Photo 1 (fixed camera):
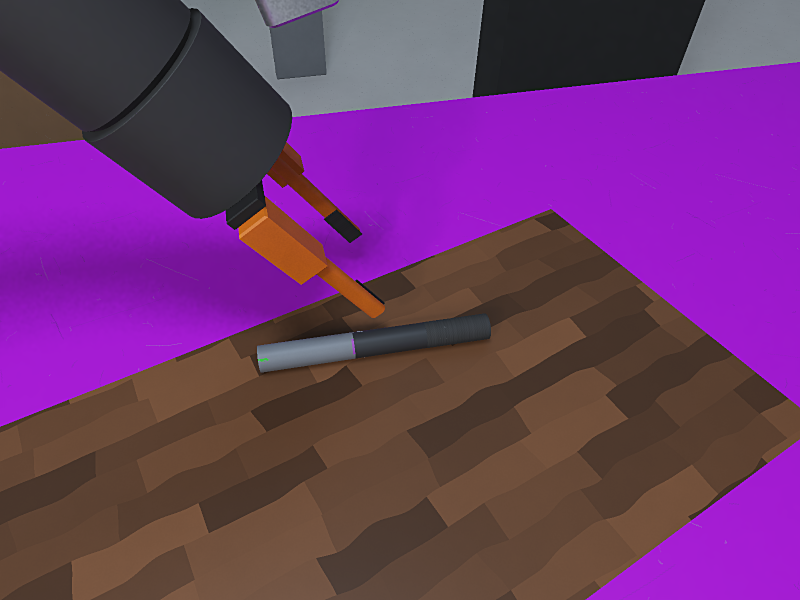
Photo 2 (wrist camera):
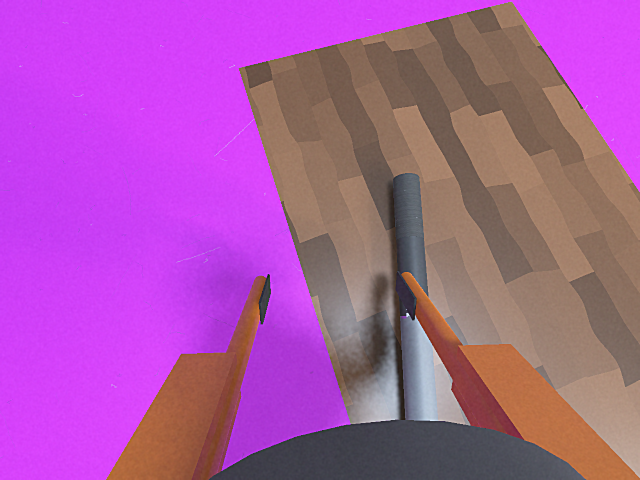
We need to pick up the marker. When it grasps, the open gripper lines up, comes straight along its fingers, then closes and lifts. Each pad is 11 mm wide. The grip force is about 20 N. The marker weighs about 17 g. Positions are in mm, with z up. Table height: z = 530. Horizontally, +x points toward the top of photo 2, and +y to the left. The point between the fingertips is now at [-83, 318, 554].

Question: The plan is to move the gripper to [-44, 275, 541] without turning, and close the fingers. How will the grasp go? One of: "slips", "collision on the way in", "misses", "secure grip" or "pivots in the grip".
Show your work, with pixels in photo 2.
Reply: Open fingertips: [349, 221] and [457, 219]
Their height above the table: 11 mm
Way in: clear.
The fingers overlap it by 10 mm from their tips.
Width at the pads: 15 mm
Once gripped, the pads press on it about 5° from head-on.
Weight: about 17 g
Center of mass: [413, 290]
The pads can hold that.
Answer: secure grip
